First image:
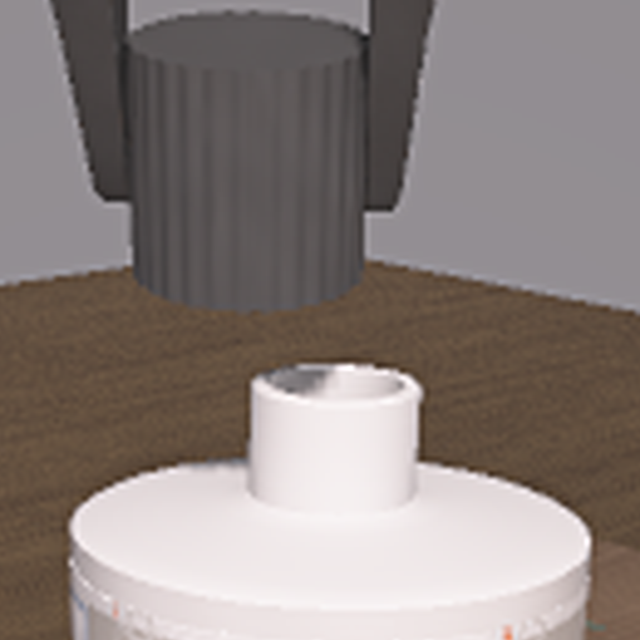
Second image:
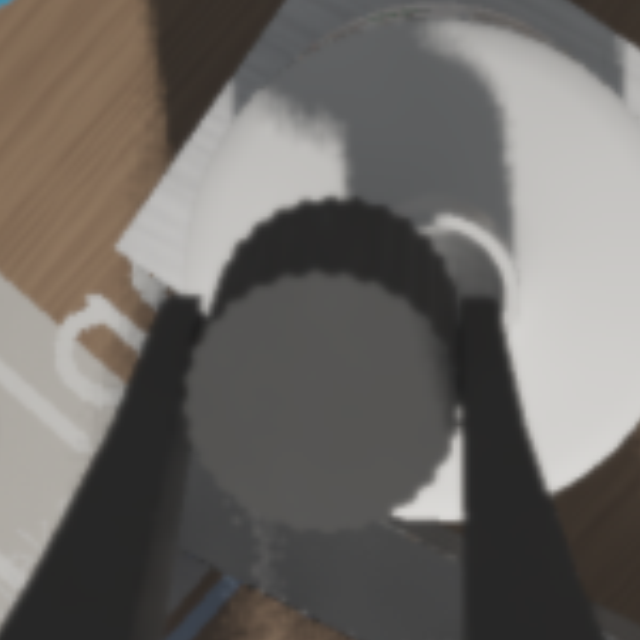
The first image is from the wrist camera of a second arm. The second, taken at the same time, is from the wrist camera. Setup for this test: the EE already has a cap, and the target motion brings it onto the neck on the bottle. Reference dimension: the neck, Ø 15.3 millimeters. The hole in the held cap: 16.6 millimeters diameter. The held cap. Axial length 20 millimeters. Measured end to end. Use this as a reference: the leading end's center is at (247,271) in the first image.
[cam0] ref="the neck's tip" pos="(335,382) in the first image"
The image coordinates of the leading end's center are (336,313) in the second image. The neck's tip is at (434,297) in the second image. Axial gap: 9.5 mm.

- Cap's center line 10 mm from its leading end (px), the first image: (248,157)
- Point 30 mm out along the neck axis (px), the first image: (348,26)
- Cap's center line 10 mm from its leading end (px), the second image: (329,356)
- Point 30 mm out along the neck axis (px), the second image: (434,371)
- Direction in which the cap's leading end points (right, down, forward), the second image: [0.05, -0.22, 0.97]
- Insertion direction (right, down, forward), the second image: [0.05, -0.07, 1.00]
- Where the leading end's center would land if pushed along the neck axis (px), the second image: (341,292)
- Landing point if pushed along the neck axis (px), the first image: (245,378)
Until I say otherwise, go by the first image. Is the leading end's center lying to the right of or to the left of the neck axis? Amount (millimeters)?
8 mm left
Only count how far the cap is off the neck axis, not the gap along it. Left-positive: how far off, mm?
8 mm
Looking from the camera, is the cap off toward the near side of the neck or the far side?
Far side
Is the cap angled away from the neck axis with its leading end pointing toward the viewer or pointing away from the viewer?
Away
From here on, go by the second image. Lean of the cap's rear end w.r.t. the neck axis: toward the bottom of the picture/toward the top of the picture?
Down
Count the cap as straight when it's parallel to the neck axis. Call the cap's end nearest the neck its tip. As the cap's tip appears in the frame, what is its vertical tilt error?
Tip tilted up
